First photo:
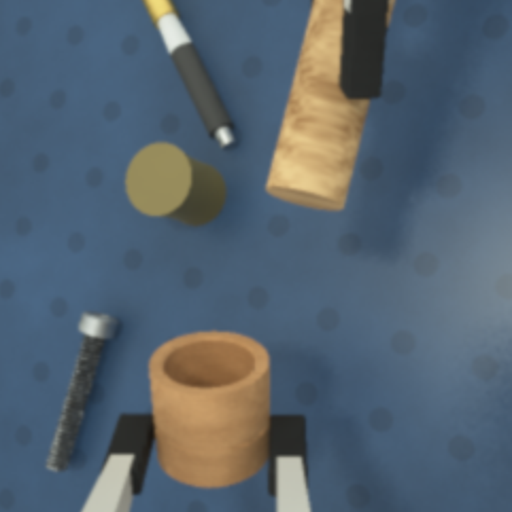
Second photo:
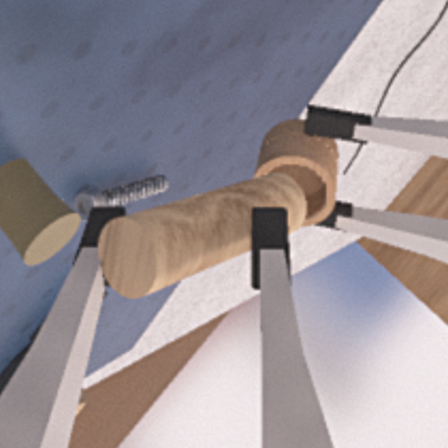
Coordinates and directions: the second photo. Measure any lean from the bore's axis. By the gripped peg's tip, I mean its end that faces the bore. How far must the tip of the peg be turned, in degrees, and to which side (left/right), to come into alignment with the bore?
29.1 degrees, left

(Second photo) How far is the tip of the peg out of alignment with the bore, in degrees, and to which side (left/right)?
29.1 degrees, right

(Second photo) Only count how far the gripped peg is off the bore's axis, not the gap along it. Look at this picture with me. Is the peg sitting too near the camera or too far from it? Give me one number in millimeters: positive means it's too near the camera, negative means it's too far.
+21 mm

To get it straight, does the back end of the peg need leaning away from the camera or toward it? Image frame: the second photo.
Away from the camera

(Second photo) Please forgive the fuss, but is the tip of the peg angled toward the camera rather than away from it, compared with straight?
No

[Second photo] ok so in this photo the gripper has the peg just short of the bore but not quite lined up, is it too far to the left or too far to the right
too far to the left

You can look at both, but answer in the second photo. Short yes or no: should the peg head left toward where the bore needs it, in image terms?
No
